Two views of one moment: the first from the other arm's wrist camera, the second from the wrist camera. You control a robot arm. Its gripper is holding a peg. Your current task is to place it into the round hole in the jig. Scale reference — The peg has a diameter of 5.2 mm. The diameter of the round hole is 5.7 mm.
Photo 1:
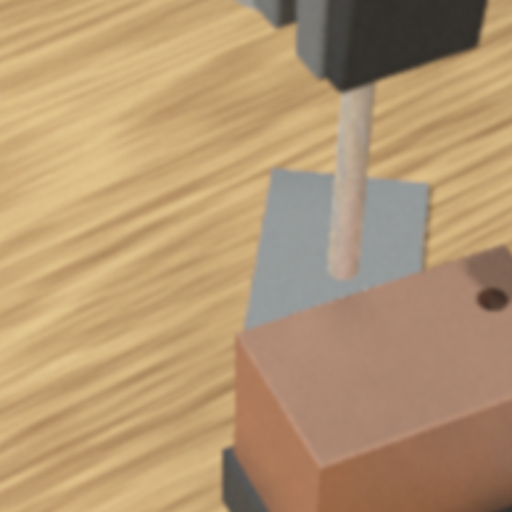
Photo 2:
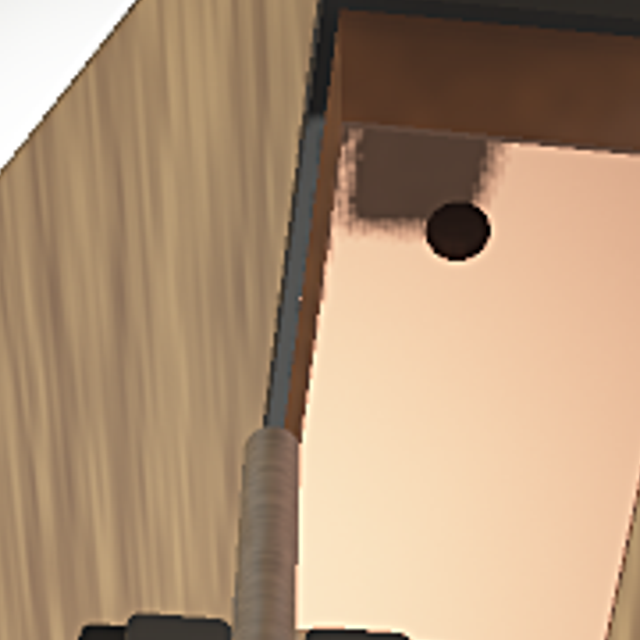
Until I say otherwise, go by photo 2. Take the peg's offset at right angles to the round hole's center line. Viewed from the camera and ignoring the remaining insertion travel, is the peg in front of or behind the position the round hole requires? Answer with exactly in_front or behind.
behind

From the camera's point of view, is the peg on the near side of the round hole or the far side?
The far side.

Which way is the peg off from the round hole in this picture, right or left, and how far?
Left, 17.1 mm
